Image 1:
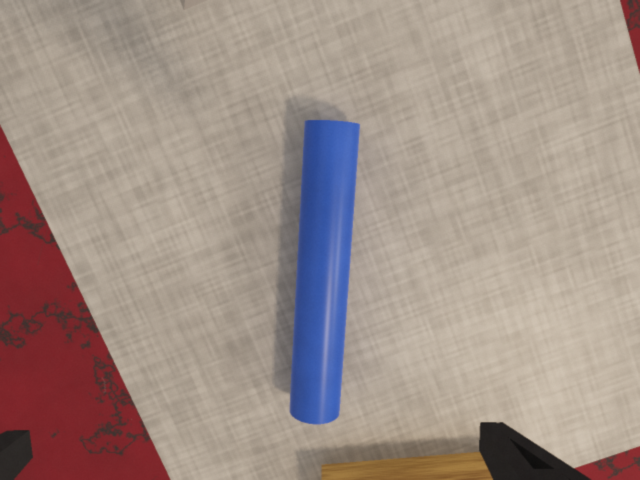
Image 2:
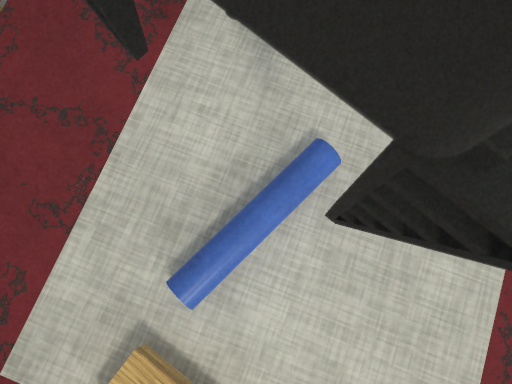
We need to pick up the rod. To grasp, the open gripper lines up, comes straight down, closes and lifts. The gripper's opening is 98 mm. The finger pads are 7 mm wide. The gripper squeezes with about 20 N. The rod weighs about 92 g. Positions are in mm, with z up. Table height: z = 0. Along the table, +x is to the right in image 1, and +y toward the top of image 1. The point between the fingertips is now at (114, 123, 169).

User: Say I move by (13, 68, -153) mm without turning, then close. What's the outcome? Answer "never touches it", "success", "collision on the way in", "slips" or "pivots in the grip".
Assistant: success

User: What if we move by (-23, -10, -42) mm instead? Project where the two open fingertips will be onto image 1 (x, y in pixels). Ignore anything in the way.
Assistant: (42, 393) and (356, 388)

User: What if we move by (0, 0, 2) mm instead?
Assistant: (26, 448) and (482, 441)

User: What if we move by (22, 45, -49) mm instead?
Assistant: (184, 214) and (506, 208)

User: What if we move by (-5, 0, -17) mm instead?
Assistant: (52, 405) and (437, 398)
